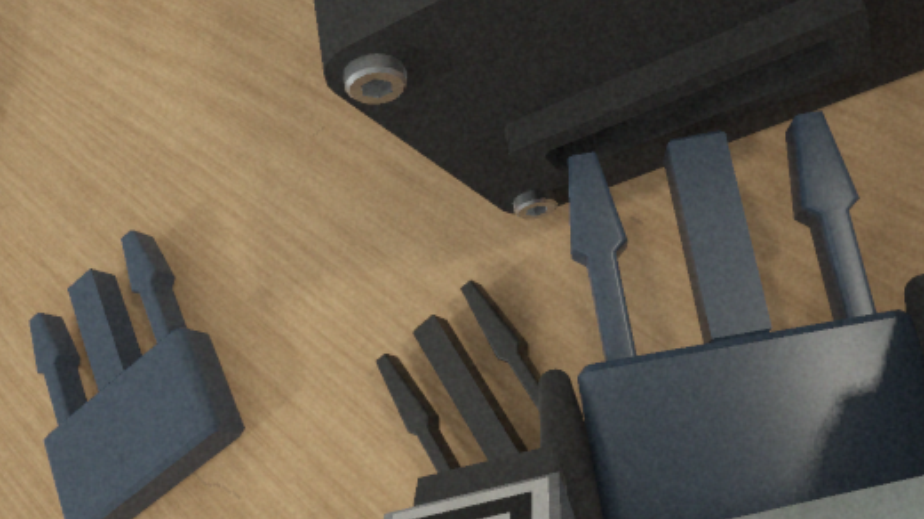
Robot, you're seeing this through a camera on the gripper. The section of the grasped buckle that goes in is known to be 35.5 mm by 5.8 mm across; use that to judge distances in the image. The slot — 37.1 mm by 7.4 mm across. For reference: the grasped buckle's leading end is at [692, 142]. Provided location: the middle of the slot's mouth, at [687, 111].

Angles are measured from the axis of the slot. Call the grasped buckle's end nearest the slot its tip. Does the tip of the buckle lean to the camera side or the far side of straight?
It leans to the camera side, by 5°.
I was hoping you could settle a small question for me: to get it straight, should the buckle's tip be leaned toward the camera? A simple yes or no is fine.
No
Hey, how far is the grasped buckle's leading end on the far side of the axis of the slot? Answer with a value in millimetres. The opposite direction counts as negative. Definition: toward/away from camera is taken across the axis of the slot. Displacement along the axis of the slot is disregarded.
3.6
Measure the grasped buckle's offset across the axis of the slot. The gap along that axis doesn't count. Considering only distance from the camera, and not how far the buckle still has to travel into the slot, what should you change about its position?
Move it closer to the camera
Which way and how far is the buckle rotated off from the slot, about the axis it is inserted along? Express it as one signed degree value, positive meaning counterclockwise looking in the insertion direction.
-21°
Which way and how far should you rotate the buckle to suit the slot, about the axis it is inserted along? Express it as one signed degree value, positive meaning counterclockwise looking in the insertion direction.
+21°
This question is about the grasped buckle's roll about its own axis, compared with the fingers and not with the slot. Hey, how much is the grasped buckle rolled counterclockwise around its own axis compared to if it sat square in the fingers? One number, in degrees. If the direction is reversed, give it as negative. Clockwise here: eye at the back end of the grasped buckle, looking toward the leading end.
-8
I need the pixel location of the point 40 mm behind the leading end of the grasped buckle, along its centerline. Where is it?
[765, 458]
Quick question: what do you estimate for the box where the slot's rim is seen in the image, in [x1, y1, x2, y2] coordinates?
[545, 39, 840, 171]
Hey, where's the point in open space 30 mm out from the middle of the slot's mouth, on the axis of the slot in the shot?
[753, 340]
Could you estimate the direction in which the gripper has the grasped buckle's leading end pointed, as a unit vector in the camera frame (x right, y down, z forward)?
[-0.17, -0.96, 0.21]
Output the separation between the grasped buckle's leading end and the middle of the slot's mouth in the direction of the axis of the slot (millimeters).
2.6 mm
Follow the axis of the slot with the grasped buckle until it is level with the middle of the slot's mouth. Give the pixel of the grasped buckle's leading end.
[687, 125]
